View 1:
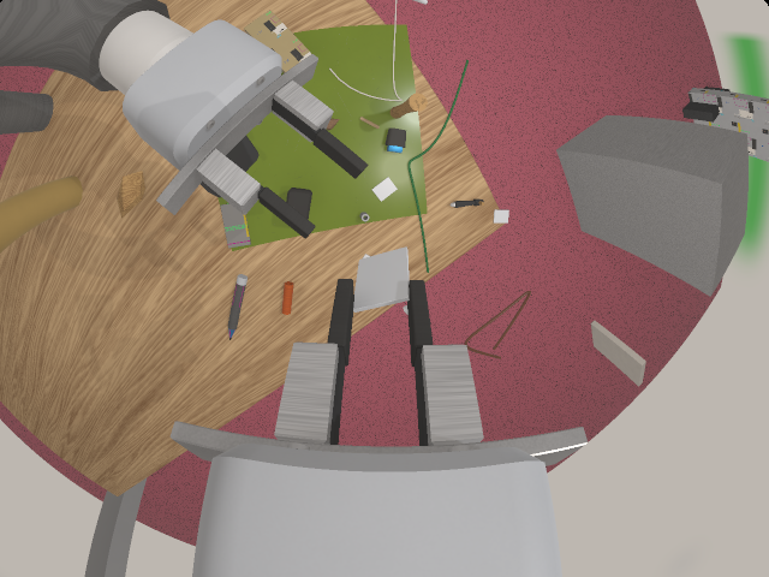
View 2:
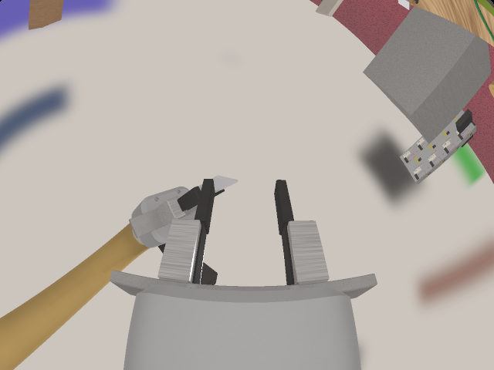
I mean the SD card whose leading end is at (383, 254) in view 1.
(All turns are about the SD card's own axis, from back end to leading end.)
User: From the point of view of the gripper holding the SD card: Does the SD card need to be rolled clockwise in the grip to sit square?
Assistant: yes

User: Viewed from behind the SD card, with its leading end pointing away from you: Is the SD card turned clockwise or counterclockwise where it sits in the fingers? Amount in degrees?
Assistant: 22° counterclockwise

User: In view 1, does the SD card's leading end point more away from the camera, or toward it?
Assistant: away
